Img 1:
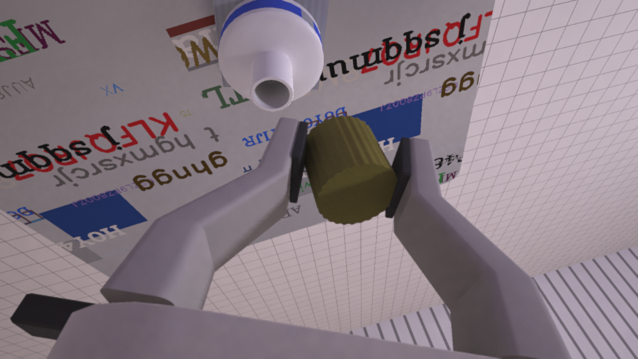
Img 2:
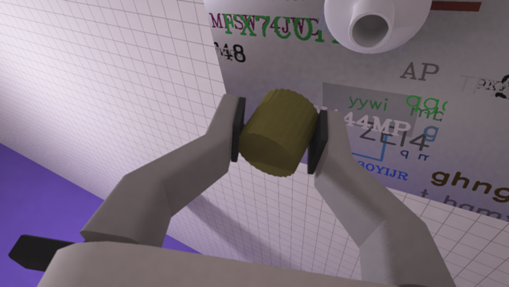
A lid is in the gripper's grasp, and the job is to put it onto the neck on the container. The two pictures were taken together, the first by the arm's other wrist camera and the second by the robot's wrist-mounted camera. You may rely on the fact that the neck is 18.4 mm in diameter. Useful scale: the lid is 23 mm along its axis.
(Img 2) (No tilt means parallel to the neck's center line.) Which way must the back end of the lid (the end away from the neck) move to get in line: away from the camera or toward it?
Toward it

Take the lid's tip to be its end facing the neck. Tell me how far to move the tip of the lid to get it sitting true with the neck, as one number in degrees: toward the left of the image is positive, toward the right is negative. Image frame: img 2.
8°

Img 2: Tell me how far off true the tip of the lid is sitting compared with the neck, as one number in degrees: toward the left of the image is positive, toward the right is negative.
-8°

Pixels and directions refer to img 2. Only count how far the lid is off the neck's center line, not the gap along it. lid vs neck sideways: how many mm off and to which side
21.3 mm, left

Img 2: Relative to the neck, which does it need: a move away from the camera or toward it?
toward

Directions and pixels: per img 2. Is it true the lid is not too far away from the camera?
No

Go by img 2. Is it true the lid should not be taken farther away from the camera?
Yes
